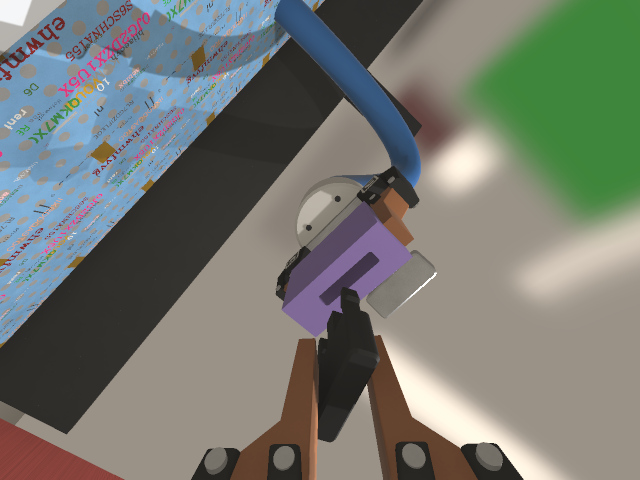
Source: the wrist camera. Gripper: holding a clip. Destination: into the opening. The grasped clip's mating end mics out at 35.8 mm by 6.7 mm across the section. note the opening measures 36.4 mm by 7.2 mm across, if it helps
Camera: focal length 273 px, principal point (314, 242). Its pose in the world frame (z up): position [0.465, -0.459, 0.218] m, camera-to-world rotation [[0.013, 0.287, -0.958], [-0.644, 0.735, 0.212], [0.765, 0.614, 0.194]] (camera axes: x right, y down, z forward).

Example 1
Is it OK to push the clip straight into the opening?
Not yet. Roll the clip 25° clockwise, as seen from its back end. Shift the clip 7.1 mm right and 9.8 mm towards the camera. Then push it straight in.
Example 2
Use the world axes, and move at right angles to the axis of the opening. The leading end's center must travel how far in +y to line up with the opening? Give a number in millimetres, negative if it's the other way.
-11.8
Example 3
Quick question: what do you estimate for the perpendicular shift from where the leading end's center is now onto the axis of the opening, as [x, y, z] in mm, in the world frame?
[1.0, -11.8, -2.4]
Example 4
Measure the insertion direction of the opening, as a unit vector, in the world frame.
[-1.00, -0.08, 0.00]
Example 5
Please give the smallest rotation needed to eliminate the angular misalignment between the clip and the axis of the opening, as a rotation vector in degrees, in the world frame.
[0, 0, 0]
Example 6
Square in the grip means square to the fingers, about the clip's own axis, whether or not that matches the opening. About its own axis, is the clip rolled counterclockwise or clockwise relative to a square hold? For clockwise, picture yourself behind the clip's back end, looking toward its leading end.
Clockwise
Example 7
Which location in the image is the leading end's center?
(336, 318)
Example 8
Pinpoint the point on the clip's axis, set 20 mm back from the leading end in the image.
(338, 349)
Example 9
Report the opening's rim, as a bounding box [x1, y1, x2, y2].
[317, 250, 380, 306]
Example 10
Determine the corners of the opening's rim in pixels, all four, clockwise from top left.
(317, 297), (370, 250), (380, 260), (327, 306)
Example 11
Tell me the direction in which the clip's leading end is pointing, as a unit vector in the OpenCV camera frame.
[0.04, -0.35, 0.94]
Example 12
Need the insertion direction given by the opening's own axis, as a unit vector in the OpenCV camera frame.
[0.04, -0.35, 0.94]
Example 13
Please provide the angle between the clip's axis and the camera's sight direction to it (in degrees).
36
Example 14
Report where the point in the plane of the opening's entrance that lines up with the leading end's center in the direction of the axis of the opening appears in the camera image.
(335, 298)
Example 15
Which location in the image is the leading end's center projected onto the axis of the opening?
(350, 298)
